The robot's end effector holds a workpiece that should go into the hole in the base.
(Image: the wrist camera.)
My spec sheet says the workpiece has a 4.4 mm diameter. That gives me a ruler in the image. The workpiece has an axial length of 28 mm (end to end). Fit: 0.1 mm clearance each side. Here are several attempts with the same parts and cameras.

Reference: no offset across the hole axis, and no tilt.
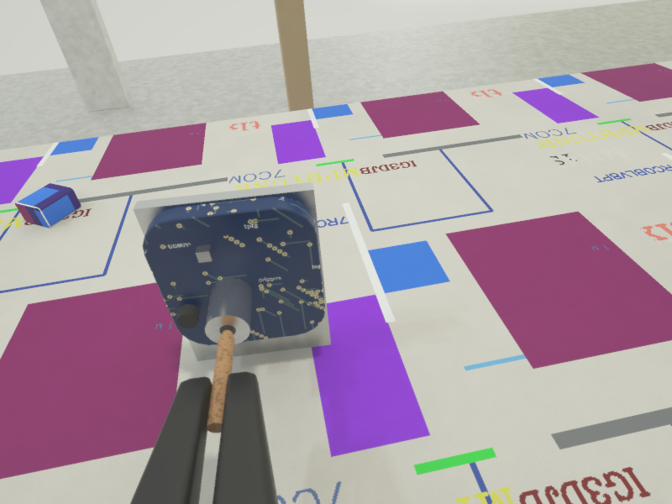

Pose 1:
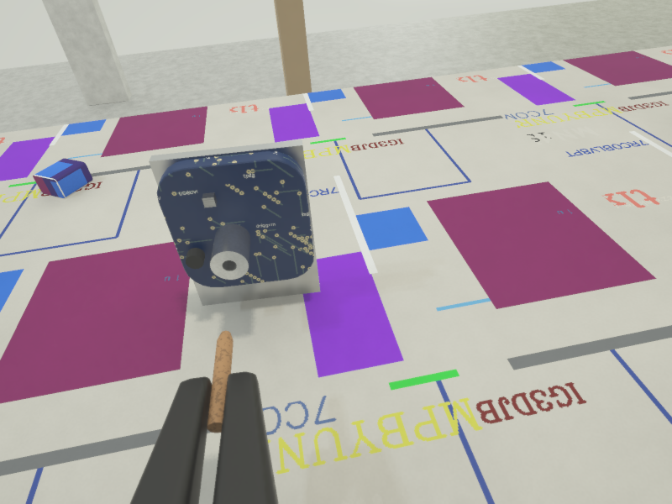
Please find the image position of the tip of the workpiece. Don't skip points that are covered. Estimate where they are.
(225, 334)

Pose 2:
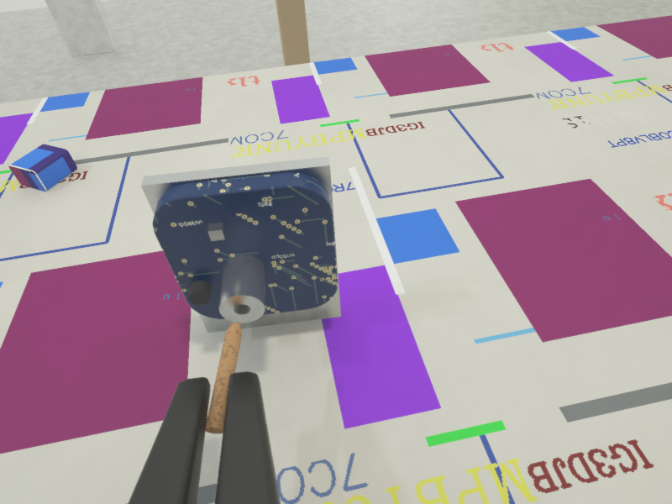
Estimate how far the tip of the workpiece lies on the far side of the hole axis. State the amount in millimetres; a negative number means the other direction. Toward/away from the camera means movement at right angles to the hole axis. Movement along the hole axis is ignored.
2
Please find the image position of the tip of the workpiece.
(235, 325)

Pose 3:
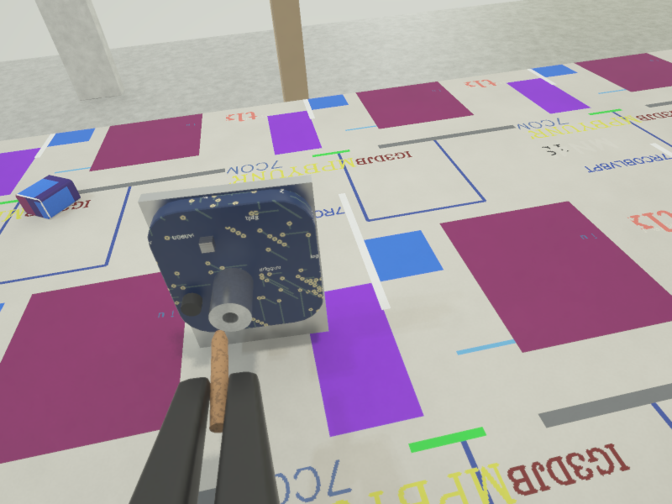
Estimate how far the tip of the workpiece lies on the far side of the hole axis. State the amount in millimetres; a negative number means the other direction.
-1
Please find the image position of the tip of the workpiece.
(219, 333)

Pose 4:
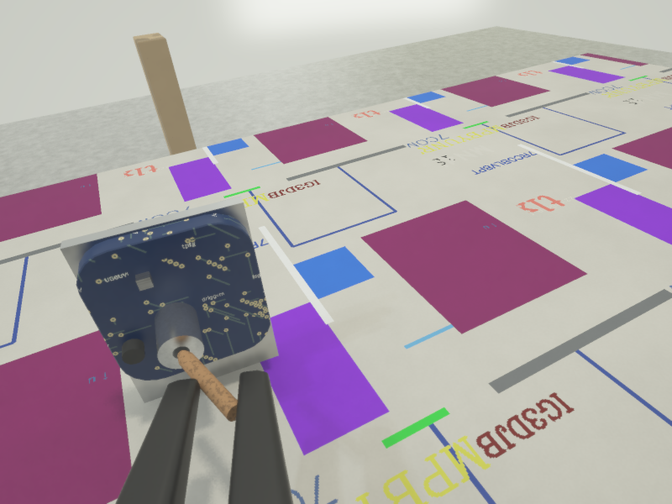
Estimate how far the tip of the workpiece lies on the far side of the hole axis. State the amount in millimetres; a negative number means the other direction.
-2
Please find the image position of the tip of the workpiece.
(182, 354)

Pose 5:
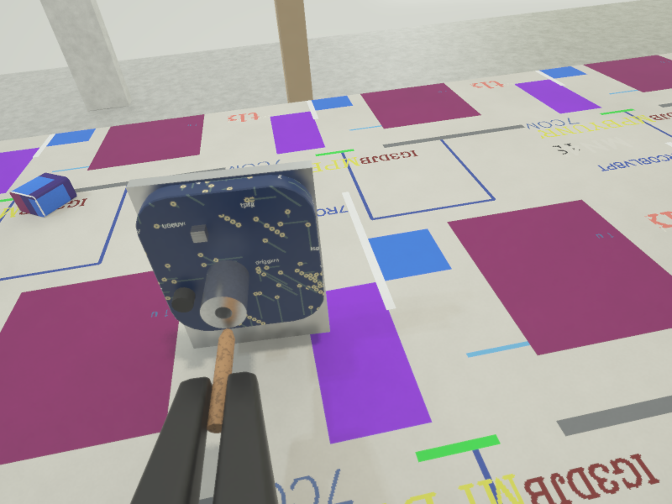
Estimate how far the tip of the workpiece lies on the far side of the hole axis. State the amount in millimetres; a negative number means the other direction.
6
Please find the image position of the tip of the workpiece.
(227, 332)

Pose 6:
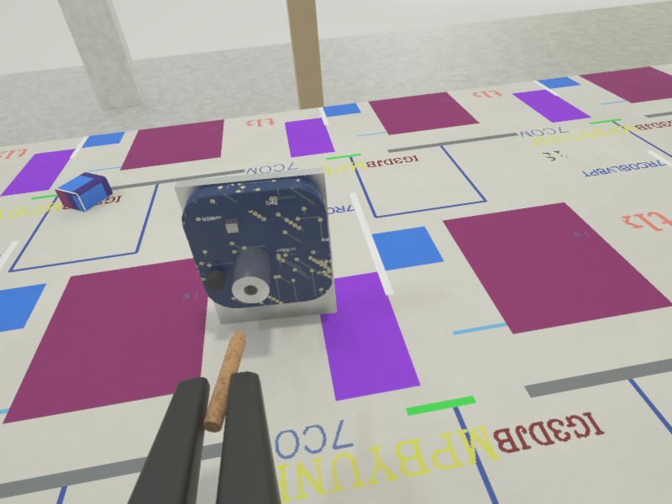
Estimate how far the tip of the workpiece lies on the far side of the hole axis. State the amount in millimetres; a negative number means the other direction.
-7
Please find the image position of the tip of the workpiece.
(240, 334)

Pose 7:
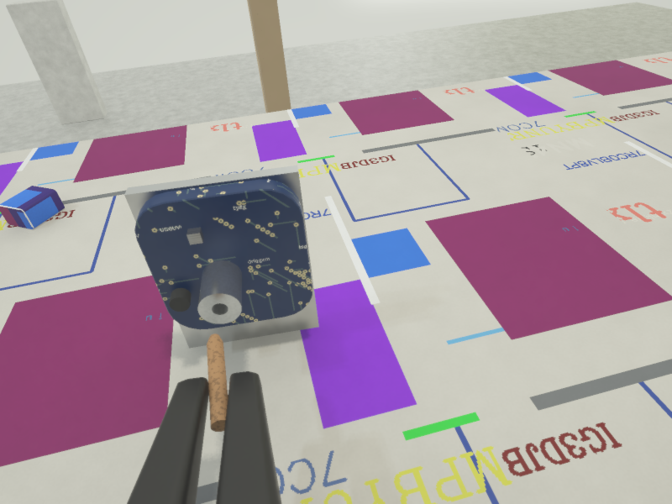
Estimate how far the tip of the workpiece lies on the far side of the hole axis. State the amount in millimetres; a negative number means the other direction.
2
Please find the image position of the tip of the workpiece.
(214, 337)
